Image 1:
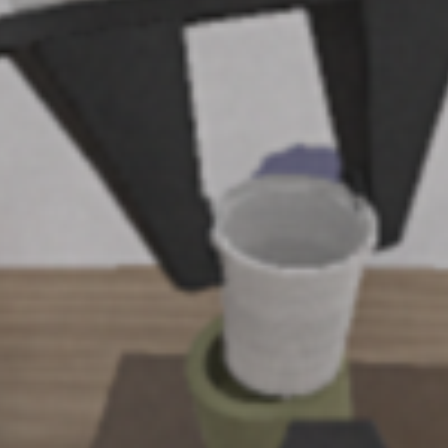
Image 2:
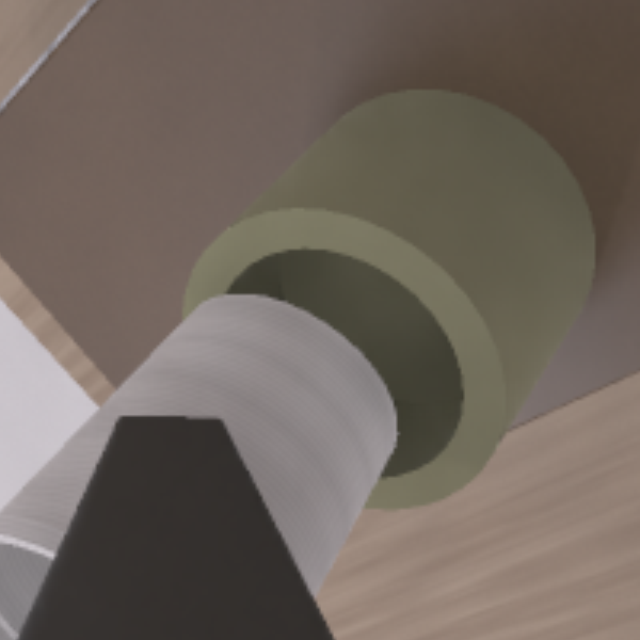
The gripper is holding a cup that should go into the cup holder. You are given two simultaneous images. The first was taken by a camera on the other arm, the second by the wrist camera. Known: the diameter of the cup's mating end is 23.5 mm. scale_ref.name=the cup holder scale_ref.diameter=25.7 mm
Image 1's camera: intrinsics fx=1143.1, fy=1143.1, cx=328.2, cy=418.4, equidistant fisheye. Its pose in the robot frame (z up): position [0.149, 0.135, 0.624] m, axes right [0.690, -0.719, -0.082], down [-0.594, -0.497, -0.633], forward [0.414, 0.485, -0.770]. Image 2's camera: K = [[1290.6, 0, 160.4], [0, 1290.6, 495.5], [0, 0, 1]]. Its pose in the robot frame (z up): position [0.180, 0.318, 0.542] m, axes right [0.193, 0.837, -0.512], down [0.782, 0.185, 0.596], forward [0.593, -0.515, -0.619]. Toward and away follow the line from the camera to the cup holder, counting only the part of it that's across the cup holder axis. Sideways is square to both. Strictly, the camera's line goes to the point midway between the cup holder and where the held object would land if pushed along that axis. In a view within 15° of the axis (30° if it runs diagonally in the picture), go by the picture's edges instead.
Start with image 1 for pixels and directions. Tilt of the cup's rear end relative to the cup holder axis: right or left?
right

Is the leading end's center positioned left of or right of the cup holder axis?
right

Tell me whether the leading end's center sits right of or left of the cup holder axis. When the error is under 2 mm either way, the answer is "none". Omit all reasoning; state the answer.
right

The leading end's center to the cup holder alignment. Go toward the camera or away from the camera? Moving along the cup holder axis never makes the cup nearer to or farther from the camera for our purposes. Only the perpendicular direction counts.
away

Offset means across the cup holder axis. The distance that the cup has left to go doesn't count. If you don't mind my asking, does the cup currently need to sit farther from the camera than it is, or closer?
farther

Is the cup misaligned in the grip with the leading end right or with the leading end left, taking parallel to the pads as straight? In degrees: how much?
0°

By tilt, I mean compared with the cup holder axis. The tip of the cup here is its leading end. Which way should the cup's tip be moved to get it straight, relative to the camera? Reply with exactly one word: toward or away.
away

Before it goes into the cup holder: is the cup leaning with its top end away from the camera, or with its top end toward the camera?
away
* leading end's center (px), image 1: [283, 354]
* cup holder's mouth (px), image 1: [264, 356]
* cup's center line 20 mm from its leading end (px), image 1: [289, 279]
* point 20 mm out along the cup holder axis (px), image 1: [252, 287]
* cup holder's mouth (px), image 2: [334, 369]
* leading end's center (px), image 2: [286, 389]
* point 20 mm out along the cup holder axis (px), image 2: [234, 494]
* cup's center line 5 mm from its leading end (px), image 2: [260, 425]
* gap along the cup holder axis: 2.3 mm
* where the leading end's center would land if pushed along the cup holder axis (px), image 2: [296, 377]
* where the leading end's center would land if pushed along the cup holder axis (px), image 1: [284, 362]
